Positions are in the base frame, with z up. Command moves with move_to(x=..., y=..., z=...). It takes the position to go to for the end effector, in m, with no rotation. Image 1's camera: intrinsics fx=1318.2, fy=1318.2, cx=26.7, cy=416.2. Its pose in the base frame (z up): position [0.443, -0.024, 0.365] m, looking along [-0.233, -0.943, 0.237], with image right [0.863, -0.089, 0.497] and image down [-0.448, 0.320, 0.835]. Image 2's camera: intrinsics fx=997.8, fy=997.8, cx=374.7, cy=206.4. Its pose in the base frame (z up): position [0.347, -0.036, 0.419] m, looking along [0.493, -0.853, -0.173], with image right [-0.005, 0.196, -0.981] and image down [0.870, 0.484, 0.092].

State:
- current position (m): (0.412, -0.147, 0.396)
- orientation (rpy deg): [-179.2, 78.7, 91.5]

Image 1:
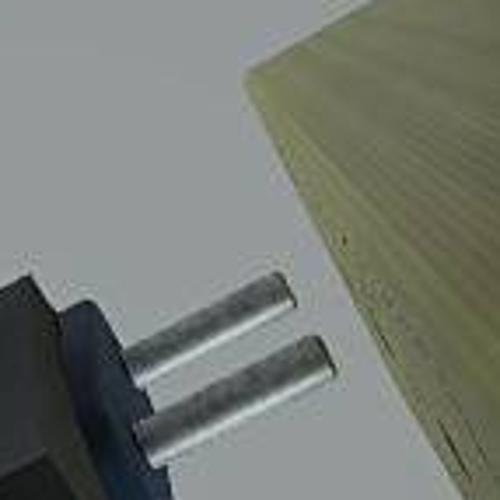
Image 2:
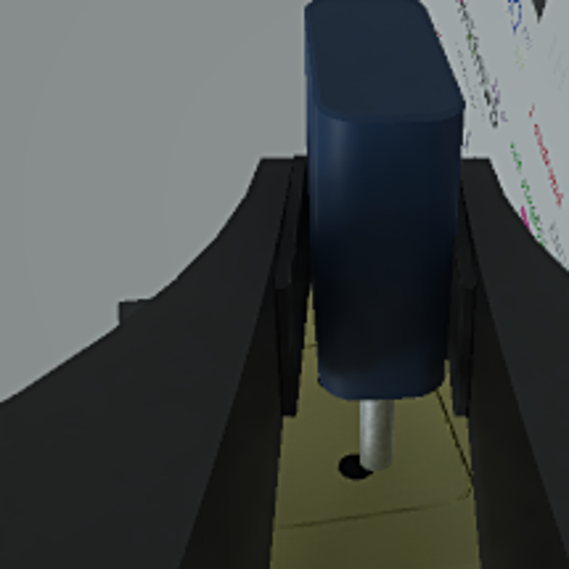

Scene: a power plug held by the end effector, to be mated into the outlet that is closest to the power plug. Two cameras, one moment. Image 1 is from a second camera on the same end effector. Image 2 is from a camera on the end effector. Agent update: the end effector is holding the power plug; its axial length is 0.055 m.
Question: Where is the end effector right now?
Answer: (0.412, -0.147, 0.396)
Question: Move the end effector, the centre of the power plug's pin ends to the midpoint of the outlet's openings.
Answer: move_to(x=0.417, y=-0.151, z=0.399)
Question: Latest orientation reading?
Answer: [-179.2, 78.7, 91.5]
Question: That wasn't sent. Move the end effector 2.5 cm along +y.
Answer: move_to(x=0.412, y=-0.122, z=0.396)
